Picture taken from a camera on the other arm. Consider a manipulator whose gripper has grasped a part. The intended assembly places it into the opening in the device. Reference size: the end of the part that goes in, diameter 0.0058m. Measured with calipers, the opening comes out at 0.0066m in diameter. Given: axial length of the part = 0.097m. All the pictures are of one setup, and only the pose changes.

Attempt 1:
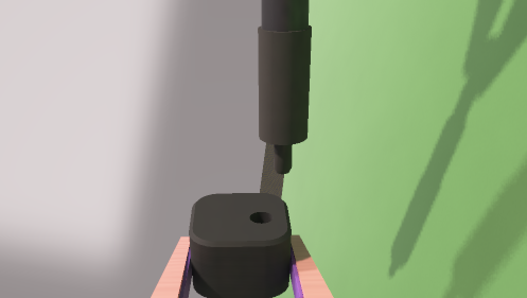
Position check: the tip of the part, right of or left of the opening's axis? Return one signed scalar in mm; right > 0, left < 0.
+6.2

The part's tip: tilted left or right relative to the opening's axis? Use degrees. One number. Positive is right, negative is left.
+1

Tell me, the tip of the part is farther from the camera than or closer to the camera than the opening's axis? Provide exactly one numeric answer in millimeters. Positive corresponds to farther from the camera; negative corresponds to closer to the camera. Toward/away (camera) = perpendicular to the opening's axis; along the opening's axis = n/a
+27.4

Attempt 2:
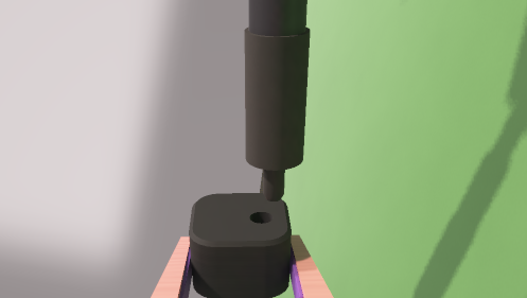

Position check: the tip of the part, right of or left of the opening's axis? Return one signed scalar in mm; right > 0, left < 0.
+3.3

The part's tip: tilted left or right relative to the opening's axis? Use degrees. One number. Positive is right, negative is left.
0

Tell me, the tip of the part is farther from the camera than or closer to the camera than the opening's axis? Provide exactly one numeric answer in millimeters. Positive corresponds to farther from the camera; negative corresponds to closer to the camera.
-0.7

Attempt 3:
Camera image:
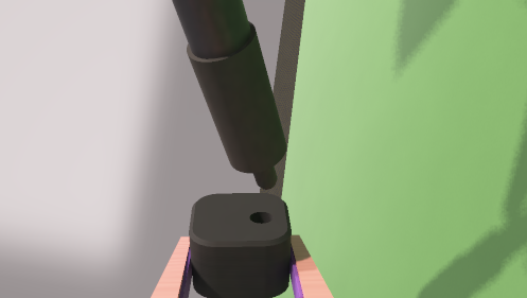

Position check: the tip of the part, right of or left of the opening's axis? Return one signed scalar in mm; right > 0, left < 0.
+1.8

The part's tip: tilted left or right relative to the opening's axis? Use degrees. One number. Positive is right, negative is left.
+14

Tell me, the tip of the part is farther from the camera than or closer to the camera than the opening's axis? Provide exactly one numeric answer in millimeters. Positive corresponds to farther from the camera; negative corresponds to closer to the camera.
-1.1

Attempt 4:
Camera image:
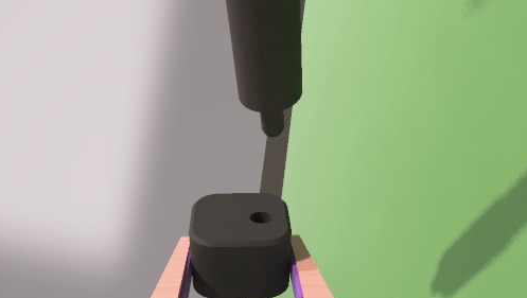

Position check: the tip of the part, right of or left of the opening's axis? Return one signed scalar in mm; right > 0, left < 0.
+2.9

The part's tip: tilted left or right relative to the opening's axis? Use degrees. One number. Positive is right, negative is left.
+5

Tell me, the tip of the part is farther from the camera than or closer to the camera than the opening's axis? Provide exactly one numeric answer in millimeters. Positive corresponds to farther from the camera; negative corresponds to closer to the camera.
-2.0

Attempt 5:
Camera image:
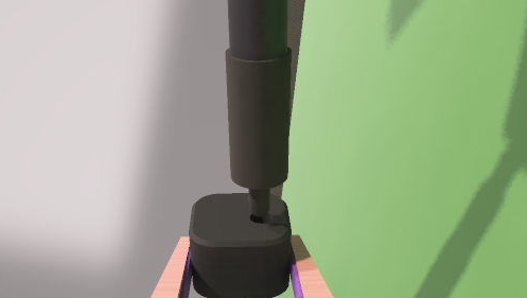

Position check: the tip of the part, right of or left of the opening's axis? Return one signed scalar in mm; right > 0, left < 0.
-0.5

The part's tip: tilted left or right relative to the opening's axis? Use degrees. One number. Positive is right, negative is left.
+1

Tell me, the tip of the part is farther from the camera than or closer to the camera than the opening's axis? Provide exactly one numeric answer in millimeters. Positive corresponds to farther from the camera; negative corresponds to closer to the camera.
-2.5

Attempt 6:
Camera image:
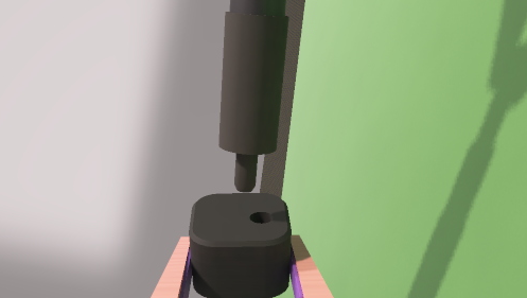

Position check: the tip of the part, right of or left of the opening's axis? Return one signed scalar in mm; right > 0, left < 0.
-4.6

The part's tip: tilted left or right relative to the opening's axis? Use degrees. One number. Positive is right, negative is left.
-4

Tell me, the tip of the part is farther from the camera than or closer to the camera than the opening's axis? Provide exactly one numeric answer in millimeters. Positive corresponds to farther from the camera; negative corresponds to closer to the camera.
-1.9
